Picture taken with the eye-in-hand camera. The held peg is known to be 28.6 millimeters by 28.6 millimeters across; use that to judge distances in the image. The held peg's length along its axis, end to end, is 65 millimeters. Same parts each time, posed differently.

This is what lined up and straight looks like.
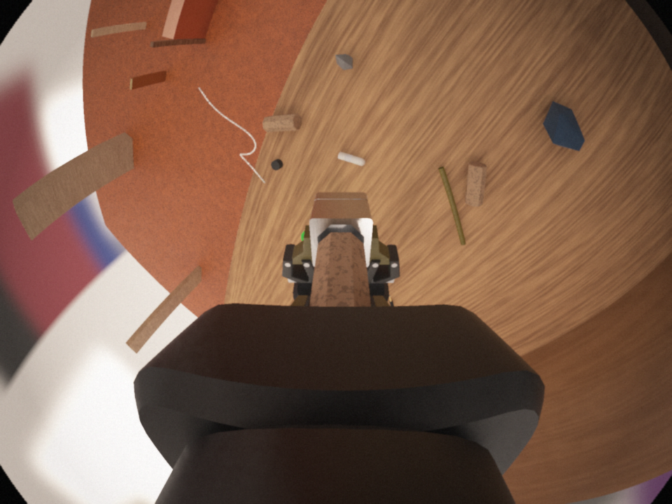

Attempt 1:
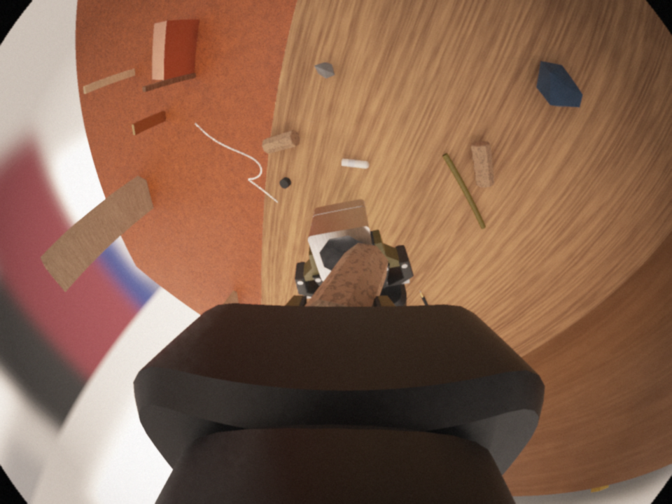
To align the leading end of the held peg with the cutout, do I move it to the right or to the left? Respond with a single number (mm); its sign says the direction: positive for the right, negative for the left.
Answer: -14.3
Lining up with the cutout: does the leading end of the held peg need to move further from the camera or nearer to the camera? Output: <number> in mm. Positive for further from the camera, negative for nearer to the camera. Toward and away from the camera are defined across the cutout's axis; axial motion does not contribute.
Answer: -3.3
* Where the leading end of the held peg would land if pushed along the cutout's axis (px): [365, 259]
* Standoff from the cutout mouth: 5.1 mm
